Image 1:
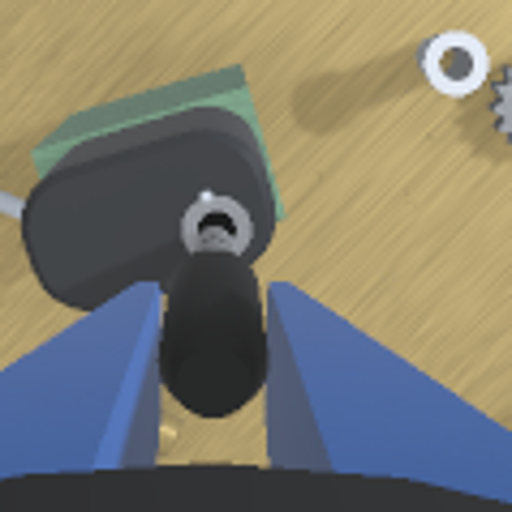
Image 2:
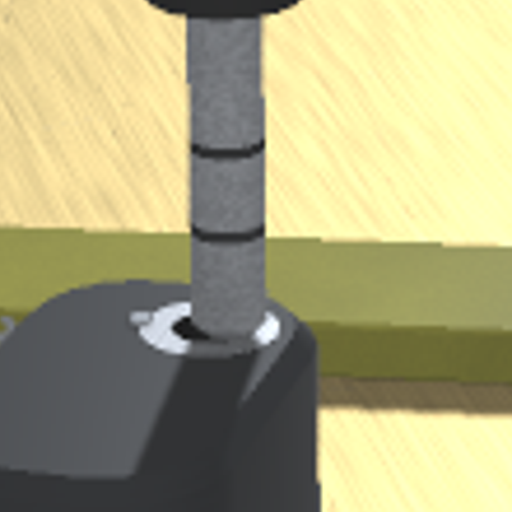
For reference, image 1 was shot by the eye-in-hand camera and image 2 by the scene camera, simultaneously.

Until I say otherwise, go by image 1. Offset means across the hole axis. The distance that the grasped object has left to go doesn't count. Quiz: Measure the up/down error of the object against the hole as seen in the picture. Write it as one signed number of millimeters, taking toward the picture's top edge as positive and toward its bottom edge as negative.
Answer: -2.3 mm
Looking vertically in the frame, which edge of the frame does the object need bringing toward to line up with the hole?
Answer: The top edge
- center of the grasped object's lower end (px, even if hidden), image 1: [214, 243]
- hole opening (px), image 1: [216, 229]
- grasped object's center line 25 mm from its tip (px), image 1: [213, 283]
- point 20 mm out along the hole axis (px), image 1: [216, 258]
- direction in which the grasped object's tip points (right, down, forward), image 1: [0.02, -0.35, 0.94]
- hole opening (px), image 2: [209, 328]
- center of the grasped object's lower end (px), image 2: [229, 329]
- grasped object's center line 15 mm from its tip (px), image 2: [226, 163]
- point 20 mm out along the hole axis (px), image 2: [205, 107]
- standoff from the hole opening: 0.6 mm
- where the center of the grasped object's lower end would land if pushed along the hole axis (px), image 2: [229, 335]
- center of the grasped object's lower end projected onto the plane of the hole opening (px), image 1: [214, 242]
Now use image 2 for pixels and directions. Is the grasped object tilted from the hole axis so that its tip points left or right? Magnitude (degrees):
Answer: 0.3° left
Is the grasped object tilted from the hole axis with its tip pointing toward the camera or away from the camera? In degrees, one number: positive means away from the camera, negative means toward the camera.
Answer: 0.0
